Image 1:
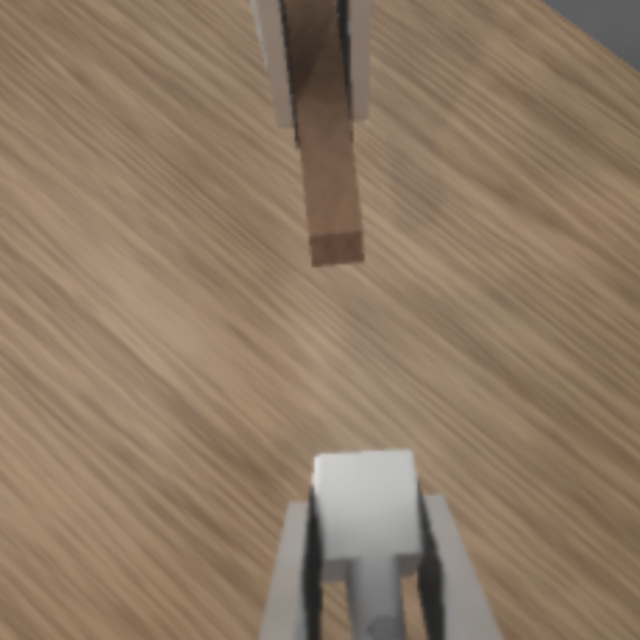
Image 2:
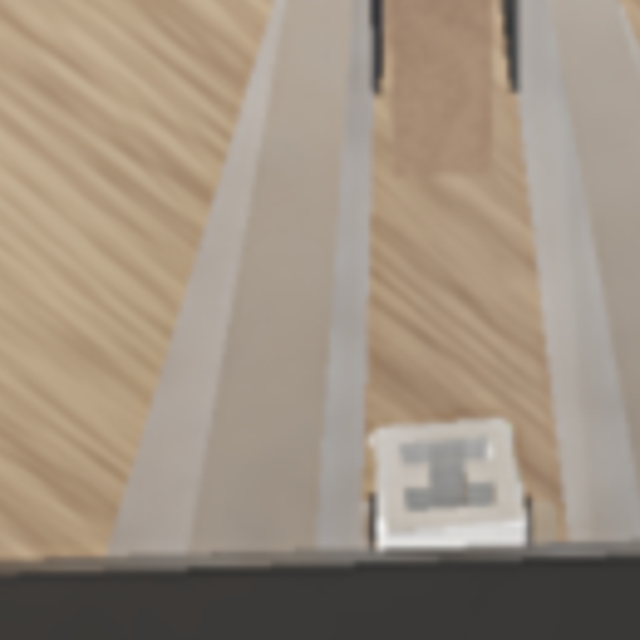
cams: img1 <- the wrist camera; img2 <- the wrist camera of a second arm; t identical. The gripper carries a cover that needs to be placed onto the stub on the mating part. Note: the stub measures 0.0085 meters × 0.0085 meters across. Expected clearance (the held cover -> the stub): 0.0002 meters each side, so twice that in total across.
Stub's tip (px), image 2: (442, 146)
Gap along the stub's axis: 37.1 mm
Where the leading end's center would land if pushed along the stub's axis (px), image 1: (336, 247)
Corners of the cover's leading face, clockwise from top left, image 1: (314, 453), (413, 447), (402, 481), (312, 487)
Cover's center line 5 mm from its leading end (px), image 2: (447, 512)
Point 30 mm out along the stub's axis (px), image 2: (447, 412)
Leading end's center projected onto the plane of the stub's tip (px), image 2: (441, 149)
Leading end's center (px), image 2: (447, 473)
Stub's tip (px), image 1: (337, 249)
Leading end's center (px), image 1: (361, 468)
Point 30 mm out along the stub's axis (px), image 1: (356, 424)
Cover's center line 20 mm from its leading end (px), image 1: (374, 602)

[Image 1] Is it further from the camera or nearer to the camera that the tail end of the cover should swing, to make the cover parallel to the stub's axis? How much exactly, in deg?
0°
